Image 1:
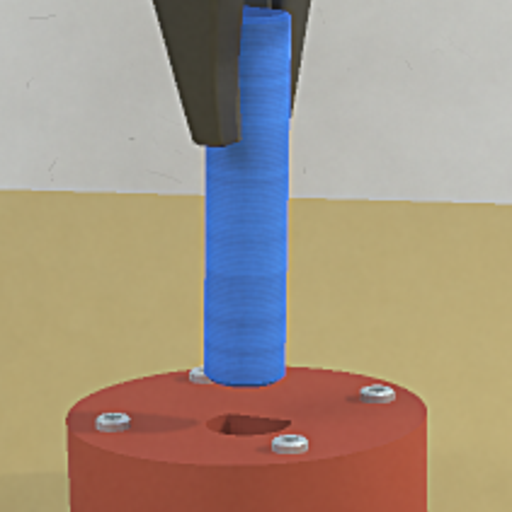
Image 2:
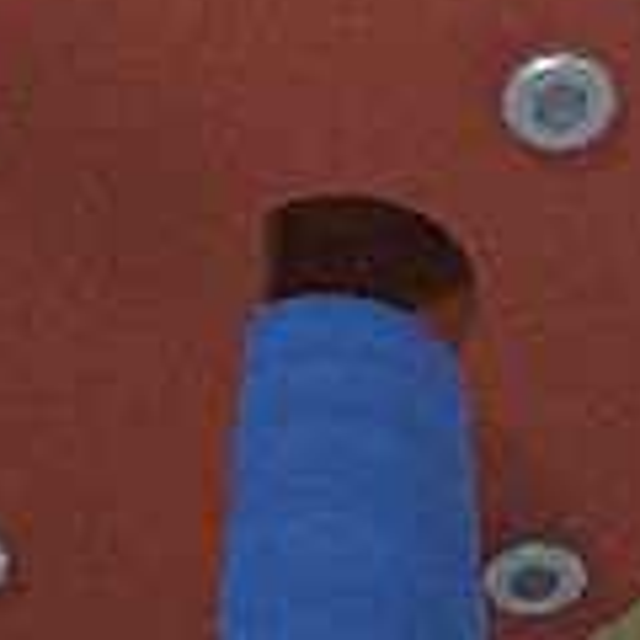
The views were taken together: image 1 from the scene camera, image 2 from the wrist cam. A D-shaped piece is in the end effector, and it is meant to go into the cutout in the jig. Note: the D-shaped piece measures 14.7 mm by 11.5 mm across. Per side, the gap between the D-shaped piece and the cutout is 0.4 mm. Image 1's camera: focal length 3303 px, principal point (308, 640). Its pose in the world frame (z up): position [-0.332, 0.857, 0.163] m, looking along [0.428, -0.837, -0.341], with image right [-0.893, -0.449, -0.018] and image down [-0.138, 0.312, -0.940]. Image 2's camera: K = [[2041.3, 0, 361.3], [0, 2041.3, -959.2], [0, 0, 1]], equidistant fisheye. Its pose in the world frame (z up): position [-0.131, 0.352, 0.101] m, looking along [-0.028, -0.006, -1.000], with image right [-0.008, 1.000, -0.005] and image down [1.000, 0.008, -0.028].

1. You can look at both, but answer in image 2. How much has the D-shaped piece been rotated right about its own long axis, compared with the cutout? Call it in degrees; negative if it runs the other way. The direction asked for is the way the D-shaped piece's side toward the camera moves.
0
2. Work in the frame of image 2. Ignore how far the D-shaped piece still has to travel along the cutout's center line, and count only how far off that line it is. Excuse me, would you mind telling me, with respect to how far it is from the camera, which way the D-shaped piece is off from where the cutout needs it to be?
Too far from the camera
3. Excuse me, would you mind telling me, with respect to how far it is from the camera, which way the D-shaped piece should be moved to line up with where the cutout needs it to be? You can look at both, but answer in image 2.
Nearer the camera
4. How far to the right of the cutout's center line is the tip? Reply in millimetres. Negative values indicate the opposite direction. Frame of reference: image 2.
-1
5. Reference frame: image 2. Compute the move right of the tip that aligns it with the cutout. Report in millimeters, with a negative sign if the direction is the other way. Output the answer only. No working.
1
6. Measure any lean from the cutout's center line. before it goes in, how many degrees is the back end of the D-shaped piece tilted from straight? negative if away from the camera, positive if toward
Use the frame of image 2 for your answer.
+3°
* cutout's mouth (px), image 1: (248, 423)
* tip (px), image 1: (244, 377)
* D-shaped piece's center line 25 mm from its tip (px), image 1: (246, 242)
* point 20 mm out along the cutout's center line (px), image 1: (245, 316)
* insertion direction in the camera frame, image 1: [0.02, 0.94, 0.34]
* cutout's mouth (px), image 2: (344, 302)
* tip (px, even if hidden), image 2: (329, 395)
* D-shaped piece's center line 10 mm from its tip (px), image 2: (326, 498)
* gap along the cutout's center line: 8 mm
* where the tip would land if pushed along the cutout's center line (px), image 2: (332, 314)
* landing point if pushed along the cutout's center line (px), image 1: (245, 422)
